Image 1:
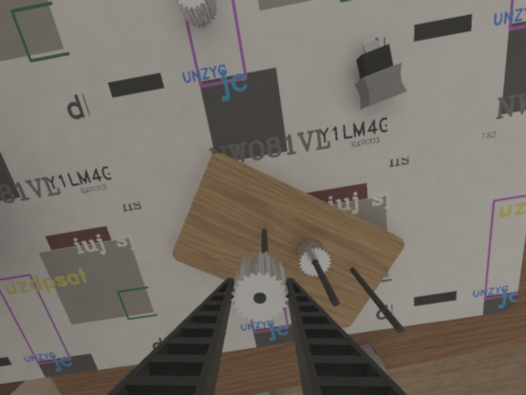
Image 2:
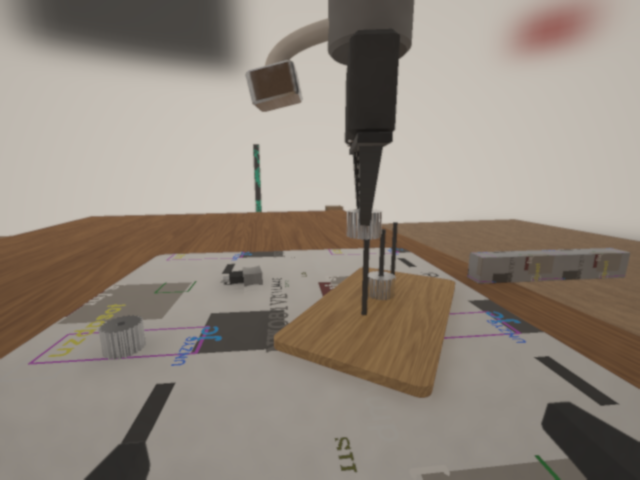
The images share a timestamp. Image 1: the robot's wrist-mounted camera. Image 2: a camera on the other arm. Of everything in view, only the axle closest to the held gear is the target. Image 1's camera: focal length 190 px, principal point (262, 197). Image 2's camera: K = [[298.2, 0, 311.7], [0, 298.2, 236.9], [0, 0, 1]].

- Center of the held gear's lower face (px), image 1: (260, 272)
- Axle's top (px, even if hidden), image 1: (265, 273)
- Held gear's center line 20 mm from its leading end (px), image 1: (259, 296)
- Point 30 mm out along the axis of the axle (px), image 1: (266, 312)
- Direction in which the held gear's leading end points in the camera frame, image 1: [-0.01, -0.21, 0.98]
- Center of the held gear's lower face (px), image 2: (363, 235)
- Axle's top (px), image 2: (366, 239)
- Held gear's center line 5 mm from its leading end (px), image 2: (363, 230)
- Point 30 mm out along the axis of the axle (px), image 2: (368, 203)
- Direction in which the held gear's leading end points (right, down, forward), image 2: [0.00, 0.98, 0.21]
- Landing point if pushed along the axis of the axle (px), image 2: (363, 239)
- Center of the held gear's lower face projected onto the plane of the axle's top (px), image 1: (260, 269)

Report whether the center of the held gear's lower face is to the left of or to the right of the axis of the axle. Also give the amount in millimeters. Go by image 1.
Left, 3.3 mm

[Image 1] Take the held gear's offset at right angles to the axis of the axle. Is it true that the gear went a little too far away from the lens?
No

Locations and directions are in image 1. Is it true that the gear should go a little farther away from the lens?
Yes
